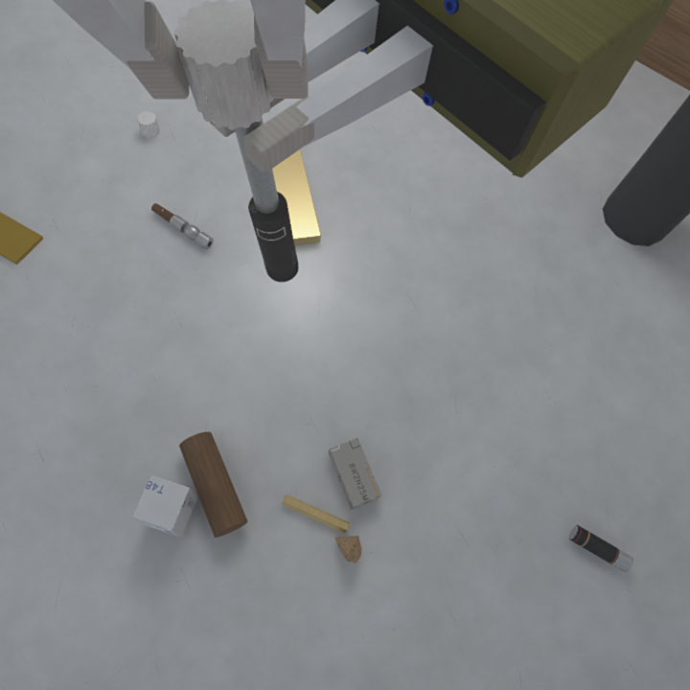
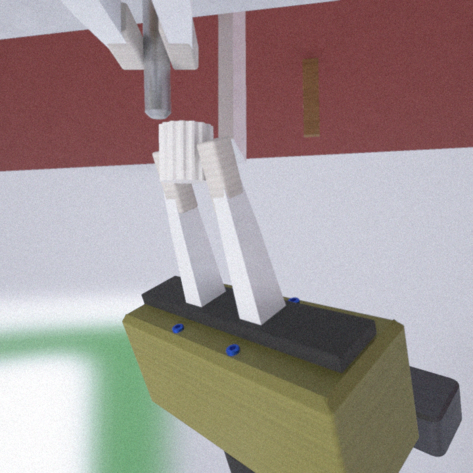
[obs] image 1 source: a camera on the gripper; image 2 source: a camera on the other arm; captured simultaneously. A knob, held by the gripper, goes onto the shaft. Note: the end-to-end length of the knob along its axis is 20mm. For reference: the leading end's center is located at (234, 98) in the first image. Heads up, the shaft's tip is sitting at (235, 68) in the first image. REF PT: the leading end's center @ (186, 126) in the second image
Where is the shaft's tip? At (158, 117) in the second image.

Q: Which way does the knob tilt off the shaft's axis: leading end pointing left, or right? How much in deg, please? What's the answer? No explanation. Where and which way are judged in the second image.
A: right, 1°
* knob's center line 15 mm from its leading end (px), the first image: (222, 49)
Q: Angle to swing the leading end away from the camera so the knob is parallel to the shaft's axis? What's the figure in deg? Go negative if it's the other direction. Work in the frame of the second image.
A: -1
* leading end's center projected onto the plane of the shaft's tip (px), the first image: (236, 103)
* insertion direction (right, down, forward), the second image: [-0.01, -1.00, -0.08]
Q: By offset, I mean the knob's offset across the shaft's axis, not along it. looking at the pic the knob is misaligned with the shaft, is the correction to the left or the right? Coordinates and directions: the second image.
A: to the left
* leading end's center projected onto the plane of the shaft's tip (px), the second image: (186, 121)
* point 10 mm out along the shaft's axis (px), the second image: (158, 147)
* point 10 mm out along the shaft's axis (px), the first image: (227, 36)
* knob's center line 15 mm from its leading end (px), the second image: (186, 168)
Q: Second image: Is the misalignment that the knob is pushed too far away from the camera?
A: Yes
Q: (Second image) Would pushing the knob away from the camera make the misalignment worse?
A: Yes
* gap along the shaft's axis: 1.7 mm
